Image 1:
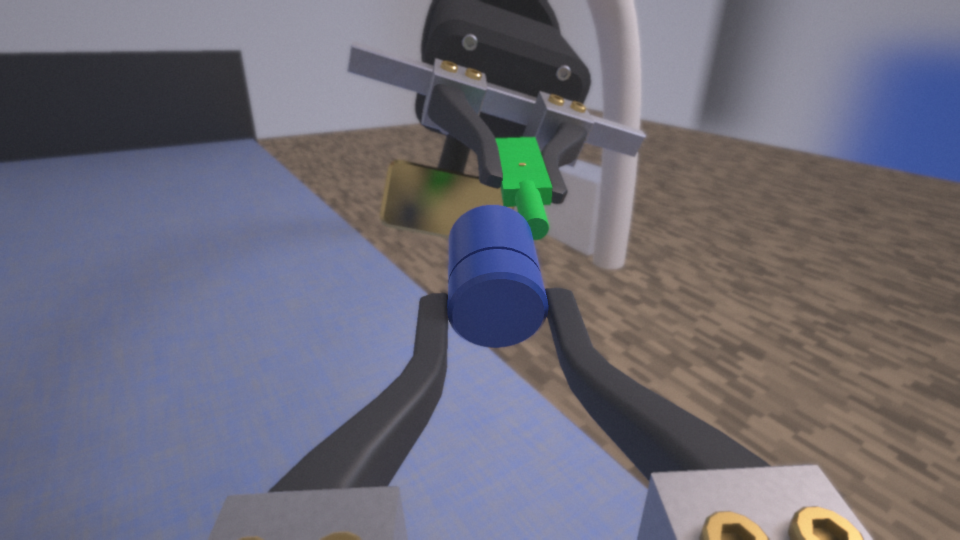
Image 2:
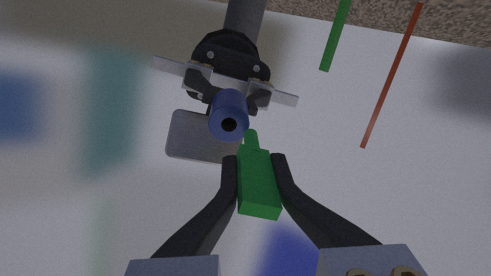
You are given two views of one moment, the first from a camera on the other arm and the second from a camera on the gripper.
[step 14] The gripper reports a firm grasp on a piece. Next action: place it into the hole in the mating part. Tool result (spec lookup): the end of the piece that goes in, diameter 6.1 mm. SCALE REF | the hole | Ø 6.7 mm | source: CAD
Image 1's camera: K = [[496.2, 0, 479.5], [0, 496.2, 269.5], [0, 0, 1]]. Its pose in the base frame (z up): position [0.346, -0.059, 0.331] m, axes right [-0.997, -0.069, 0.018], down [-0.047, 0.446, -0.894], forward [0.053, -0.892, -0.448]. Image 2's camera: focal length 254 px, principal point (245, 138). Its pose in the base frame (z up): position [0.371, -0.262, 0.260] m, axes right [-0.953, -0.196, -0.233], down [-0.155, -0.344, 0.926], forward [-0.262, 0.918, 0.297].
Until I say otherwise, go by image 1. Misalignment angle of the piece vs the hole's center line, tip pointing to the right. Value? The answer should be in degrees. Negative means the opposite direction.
0.0

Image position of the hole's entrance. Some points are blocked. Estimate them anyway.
(490, 240)

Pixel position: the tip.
(535, 229)

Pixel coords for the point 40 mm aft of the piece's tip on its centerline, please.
(516, 154)

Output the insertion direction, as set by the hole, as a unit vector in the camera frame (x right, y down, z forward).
[0.04, 0.60, -0.80]

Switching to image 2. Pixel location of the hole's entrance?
(228, 124)

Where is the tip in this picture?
(250, 134)

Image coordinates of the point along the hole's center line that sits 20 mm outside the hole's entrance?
(228, 148)

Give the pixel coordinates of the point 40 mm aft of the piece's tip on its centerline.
(258, 197)

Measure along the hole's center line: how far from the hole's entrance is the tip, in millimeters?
1.9 mm

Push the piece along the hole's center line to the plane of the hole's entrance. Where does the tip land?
(250, 132)

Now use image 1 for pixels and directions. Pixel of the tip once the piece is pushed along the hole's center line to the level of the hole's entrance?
(536, 234)
